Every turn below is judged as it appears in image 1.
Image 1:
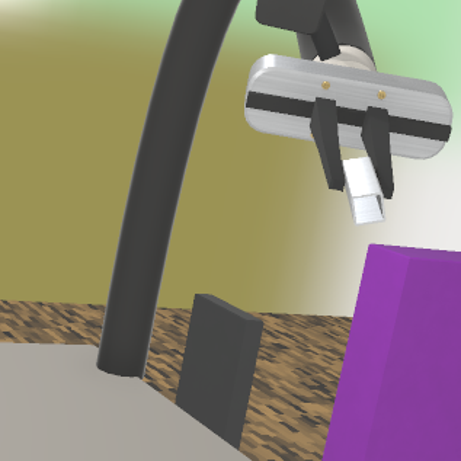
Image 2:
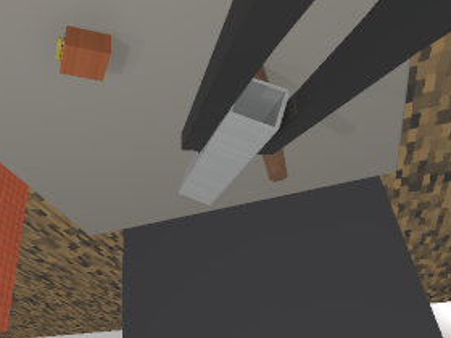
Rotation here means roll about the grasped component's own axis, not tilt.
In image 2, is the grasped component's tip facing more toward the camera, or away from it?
away
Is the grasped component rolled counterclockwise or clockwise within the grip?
counterclockwise
